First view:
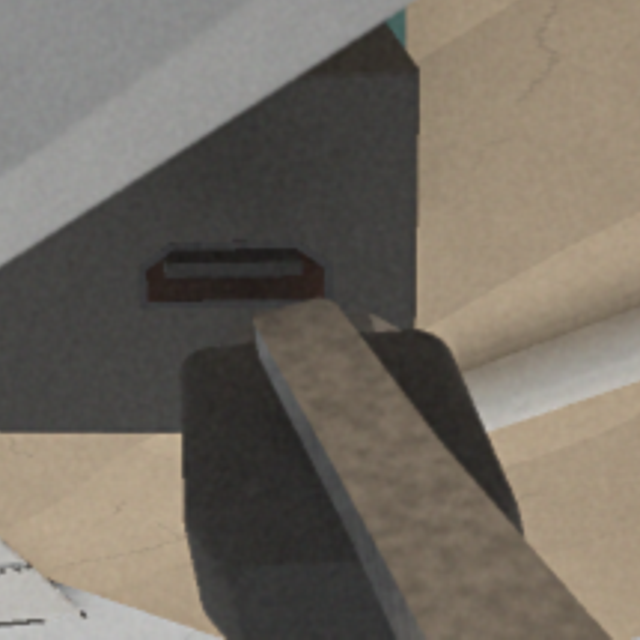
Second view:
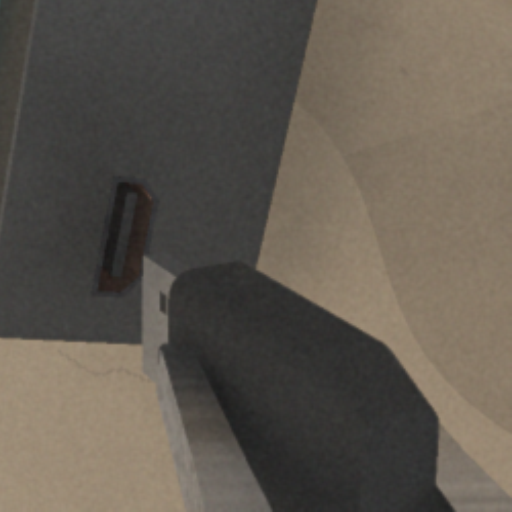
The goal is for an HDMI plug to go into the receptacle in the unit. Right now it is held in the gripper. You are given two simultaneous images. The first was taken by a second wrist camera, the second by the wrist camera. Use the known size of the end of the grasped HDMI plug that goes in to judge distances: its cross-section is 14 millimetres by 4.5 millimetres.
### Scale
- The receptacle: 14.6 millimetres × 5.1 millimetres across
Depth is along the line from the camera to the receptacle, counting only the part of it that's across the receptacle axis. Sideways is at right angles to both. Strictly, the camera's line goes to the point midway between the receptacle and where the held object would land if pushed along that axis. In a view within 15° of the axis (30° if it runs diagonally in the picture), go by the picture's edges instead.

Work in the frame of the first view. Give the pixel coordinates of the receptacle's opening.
[234, 274]
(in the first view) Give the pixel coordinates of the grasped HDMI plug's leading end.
[306, 344]
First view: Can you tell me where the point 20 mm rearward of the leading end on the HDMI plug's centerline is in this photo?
[337, 486]
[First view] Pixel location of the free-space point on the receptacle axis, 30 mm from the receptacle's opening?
[308, 523]
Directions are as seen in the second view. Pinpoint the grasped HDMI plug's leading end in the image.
[159, 309]
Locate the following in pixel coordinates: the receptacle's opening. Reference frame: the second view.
[126, 238]
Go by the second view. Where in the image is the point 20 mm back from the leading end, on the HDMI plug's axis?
[280, 401]
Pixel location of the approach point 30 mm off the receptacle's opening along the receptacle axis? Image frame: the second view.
[252, 381]
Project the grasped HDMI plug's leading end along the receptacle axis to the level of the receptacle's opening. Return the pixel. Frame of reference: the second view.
[123, 266]
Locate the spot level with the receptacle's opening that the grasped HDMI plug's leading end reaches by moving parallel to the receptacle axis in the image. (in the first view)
[280, 271]
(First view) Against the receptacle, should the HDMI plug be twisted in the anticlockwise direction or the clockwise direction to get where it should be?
clockwise
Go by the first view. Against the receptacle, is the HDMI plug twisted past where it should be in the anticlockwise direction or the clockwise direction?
anticlockwise
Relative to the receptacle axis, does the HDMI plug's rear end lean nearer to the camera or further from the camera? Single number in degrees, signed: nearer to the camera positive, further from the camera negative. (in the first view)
9
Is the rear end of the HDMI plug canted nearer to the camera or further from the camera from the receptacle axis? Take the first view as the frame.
nearer
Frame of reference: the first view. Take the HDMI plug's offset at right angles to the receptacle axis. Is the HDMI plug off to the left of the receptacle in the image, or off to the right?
It's off to the right.
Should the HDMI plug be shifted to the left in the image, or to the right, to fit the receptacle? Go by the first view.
It should be shifted to the left.
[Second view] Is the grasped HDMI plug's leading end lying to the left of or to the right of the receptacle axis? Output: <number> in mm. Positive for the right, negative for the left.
-3
